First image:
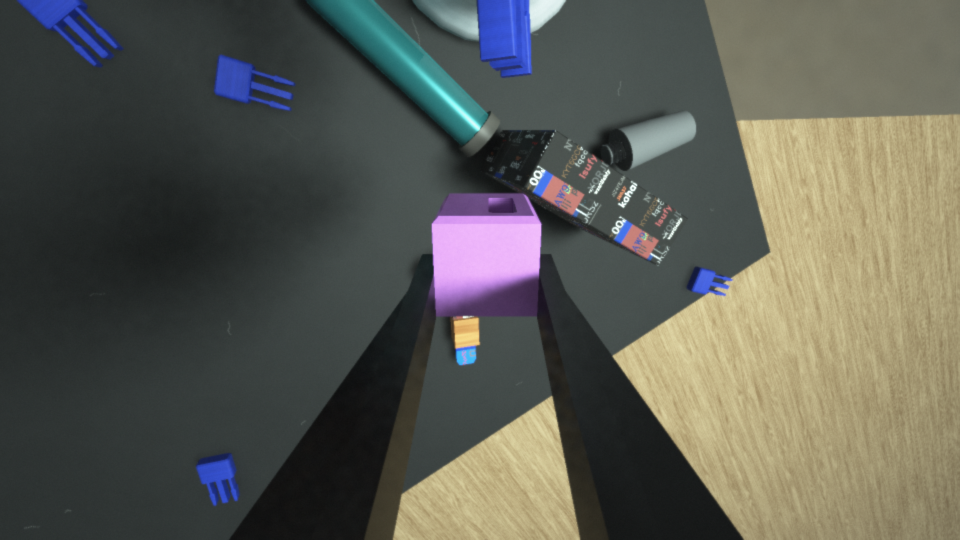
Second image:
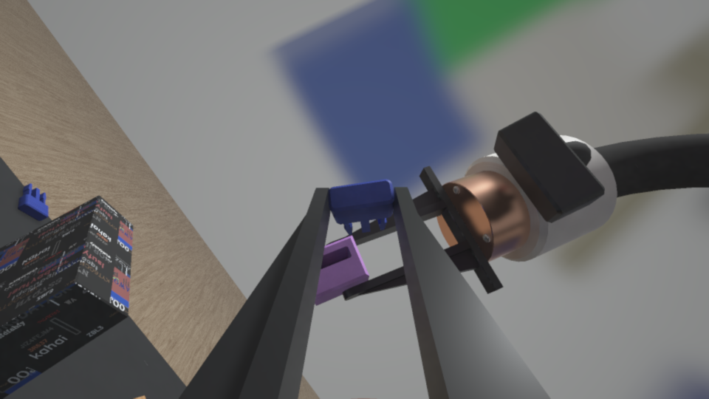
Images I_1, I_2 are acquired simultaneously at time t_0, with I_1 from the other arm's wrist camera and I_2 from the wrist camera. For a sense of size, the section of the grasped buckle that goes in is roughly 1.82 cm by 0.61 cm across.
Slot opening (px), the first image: [501, 204]
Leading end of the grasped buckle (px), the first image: [508, 68]
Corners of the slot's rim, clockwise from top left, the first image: [488, 197], [512, 197], [517, 212], [488, 212]
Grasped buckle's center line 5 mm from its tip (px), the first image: [506, 38]
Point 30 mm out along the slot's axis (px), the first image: [503, 72]
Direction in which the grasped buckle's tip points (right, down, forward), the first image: [0.05, 0.97, 0.23]
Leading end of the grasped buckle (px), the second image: [365, 225]
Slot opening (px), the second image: [333, 257]
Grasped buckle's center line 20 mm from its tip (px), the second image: [363, 212]
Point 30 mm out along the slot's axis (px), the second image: [329, 239]
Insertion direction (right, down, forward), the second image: [-0.02, 0.44, 0.90]
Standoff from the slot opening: 29.2 mm
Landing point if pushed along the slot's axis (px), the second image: [363, 245]
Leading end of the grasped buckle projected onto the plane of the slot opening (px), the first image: [505, 220]

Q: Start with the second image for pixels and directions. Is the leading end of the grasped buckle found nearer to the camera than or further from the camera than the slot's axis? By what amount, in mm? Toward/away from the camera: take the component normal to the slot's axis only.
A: 6.2 mm further

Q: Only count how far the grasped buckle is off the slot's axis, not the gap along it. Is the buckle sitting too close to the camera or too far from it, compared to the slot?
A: Too far

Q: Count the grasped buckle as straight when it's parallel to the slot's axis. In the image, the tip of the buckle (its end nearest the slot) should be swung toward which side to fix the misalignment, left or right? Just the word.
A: left

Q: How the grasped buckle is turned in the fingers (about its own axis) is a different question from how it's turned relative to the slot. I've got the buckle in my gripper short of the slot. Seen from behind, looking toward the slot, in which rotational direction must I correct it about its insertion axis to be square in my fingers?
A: Clockwise

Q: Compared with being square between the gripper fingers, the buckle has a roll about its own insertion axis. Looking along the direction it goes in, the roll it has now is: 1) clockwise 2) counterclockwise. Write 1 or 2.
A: 2

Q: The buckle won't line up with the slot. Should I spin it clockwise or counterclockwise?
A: Spin it 15° counterclockwise.

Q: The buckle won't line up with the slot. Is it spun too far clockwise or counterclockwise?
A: It's spun 15° too far clockwise.

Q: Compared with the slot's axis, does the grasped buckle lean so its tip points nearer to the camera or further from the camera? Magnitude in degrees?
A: 5° further

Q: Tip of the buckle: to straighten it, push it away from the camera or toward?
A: Toward
